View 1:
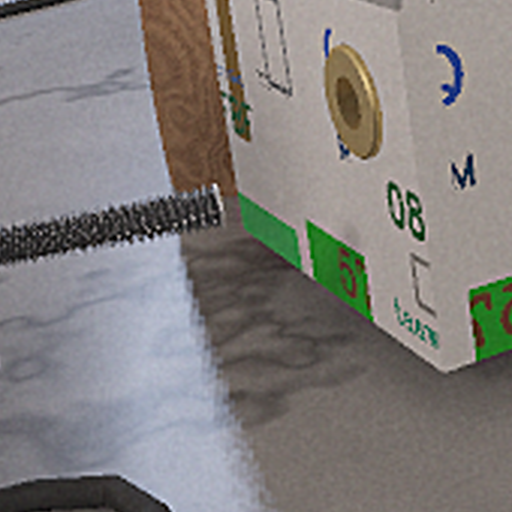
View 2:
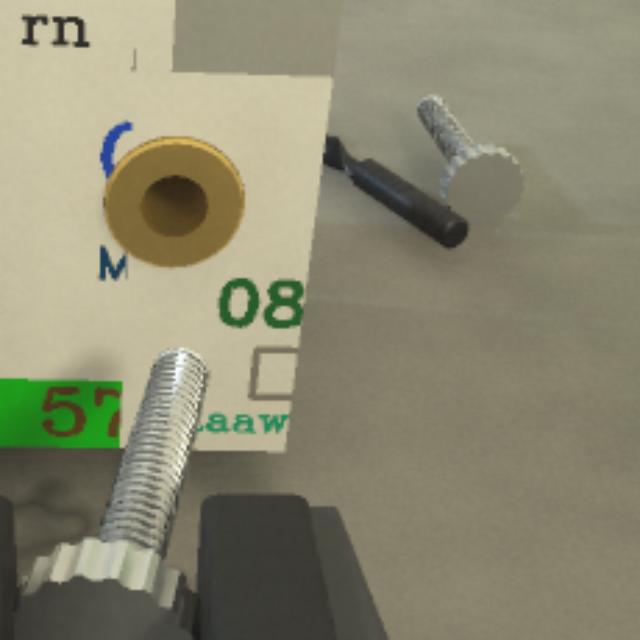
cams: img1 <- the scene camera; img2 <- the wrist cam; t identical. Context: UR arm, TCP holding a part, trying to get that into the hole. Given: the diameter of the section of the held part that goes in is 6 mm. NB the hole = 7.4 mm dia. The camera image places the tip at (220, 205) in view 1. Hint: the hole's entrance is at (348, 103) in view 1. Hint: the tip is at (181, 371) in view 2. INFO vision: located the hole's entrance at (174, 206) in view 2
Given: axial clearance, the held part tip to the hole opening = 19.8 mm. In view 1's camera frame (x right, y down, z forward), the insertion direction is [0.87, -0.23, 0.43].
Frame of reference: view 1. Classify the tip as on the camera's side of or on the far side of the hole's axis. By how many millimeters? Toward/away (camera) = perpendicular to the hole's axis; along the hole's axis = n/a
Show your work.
View 1: tip at (220, 205), hole at (348, 103)
View 2: tip at (181, 371), hole at (174, 206)
Let g be the gap along the axis, d the offset away from view 1's camera, and s the offset downward in view 1
s ≈ 8.4 mm
In view 1 it looks 19.3 mm out along the axis: 0.93 g + 0.38 d - 0.01 s = 19.3
In view 2 it looks -1.0 mm across the axis (right is positive): -0.98 d + 0.17 s = -1.0
Solving: g = 19.8 mm, d = 2.5 mm
=> Far side, 2.5 mm

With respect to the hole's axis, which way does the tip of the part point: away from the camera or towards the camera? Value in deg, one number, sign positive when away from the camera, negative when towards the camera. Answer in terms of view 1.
-10

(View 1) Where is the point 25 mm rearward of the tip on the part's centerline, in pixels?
(22, 243)

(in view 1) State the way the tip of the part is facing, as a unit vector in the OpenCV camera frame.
[0.95, -0.17, 0.26]

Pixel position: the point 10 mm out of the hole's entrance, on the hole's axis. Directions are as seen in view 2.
(178, 248)

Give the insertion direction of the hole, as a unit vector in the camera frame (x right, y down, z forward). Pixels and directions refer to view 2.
[-0.02, -0.54, 0.84]

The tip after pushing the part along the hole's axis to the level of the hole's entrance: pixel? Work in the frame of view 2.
(173, 277)

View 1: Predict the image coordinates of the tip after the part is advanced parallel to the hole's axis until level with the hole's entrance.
(358, 165)

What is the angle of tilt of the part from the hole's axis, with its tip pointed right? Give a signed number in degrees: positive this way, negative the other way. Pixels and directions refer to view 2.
+11

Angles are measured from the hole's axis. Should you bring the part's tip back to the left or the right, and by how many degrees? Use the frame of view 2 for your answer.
The left, 11°

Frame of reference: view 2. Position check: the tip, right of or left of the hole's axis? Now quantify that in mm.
Left, 0.9 mm

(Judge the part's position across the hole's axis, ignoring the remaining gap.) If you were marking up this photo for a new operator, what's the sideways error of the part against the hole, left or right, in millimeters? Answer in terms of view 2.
Left, 0.9 mm
